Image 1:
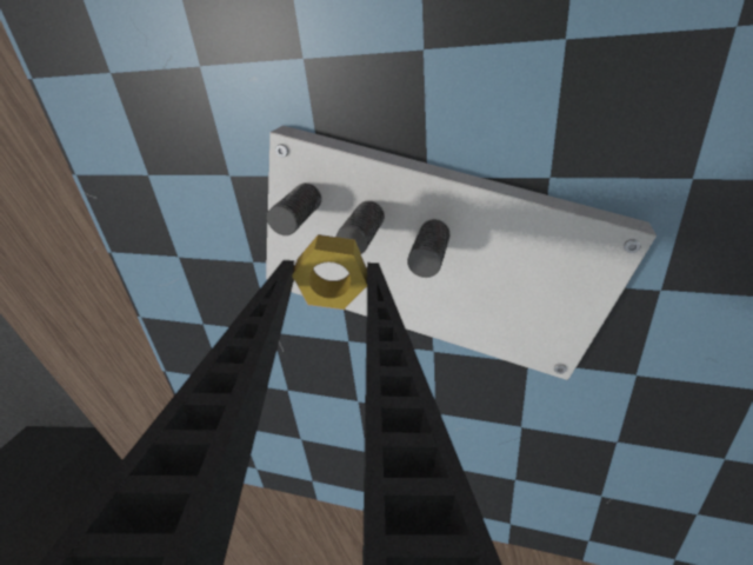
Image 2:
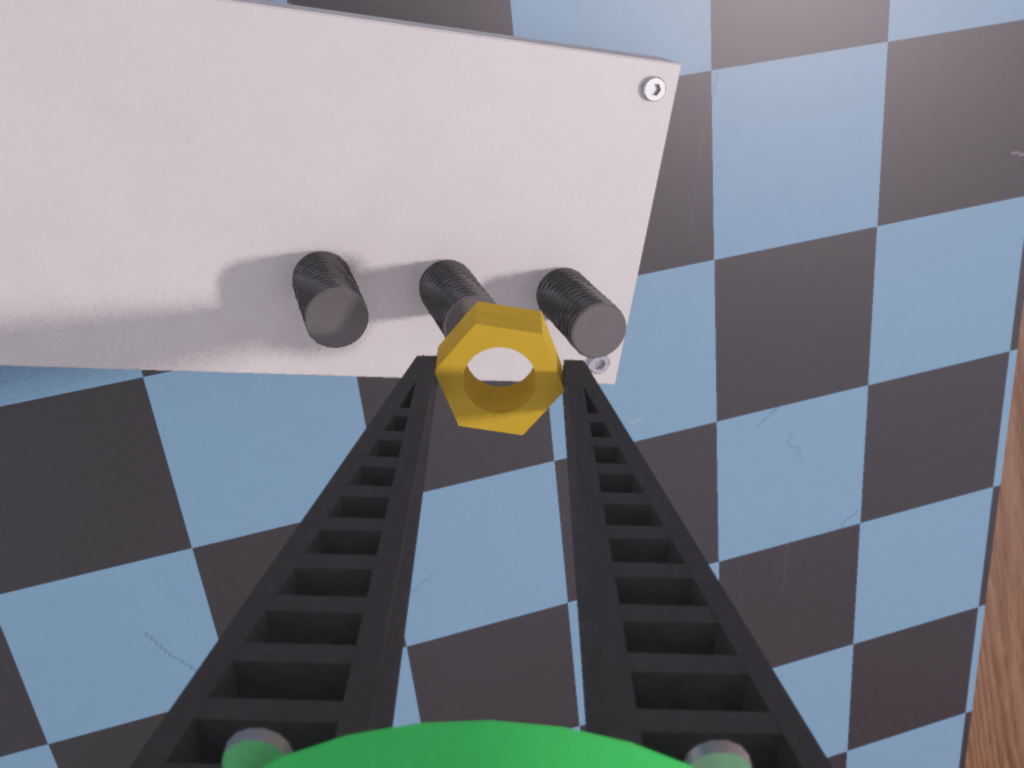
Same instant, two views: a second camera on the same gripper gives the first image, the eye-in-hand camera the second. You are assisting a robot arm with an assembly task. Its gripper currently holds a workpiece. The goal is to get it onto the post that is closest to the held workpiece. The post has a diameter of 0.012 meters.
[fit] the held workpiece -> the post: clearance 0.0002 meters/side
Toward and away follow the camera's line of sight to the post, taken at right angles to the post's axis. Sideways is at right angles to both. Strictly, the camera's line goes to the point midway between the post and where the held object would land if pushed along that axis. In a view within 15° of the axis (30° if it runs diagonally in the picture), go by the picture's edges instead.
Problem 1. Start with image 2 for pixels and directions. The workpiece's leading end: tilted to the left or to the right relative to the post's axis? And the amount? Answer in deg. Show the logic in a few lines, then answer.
Leading end at [500, 355]
10 mm back along its center line: [499, 380]
If it were straight, that would be at [516, 377]
The difference has a component of 16.4 px to the left
At about 5.76 px/mm, that's 16.4 / 5.76 = 2.8 mm
Its tail end leans asin(2.8 / 10) = 16° that way, so its leading end points to the right
Answer: 16° right
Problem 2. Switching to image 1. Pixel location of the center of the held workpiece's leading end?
[332, 263]
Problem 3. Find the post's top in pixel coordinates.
[350, 242]
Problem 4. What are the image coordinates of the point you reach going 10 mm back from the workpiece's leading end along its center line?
[329, 280]
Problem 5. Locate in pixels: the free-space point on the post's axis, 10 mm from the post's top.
[340, 256]
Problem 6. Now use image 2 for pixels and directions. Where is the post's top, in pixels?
[473, 325]
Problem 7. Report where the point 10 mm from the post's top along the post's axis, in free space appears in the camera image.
[487, 345]
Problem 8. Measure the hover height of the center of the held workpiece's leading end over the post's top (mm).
14.9
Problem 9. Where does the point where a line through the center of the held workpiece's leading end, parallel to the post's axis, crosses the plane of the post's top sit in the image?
[478, 325]
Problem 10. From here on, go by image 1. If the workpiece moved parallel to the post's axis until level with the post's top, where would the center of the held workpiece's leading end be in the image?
[348, 241]
